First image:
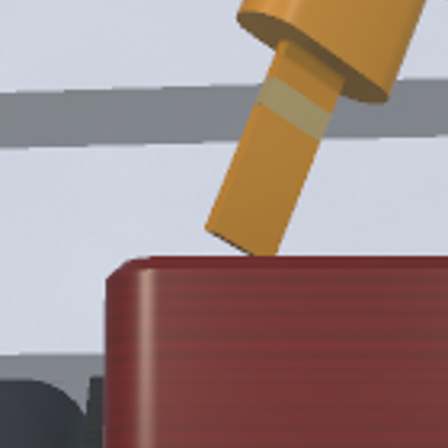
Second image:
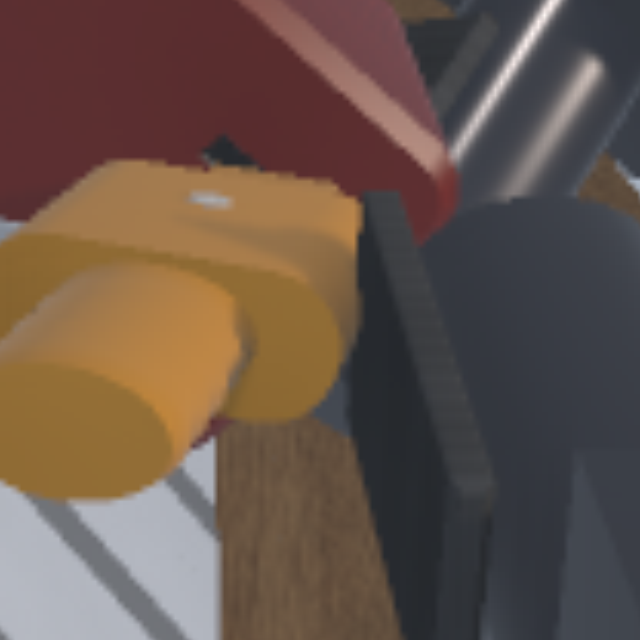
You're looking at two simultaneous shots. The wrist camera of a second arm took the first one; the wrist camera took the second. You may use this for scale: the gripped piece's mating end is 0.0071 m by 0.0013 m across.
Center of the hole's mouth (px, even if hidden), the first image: (235, 276)
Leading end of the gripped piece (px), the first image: (238, 247)
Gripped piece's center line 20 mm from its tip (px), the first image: (321, 39)
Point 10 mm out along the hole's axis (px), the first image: (234, 163)
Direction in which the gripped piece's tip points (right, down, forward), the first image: [-0.37, 0.90, -0.21]
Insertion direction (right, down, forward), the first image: [0.00, 0.97, -0.26]
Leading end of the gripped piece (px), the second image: (275, 184)
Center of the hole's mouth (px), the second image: (257, 184)
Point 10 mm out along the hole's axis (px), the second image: (275, 264)
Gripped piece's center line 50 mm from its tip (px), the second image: (104, 380)
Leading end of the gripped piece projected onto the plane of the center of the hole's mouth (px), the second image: (271, 167)
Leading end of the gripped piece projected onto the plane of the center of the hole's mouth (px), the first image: (238, 273)
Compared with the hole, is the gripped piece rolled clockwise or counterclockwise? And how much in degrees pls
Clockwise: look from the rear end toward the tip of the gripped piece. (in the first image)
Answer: Counterclockwise, 38 degrees
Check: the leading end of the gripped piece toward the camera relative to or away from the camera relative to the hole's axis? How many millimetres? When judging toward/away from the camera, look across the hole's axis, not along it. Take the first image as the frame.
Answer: Toward, 1 mm
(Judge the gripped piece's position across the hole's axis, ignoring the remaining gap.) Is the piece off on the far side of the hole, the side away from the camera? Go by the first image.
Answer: No
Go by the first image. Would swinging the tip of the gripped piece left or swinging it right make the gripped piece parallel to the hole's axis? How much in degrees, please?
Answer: Right, 22 degrees
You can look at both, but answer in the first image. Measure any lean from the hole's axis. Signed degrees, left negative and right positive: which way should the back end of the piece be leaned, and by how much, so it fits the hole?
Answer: -22°
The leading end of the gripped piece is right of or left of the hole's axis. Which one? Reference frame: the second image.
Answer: Right
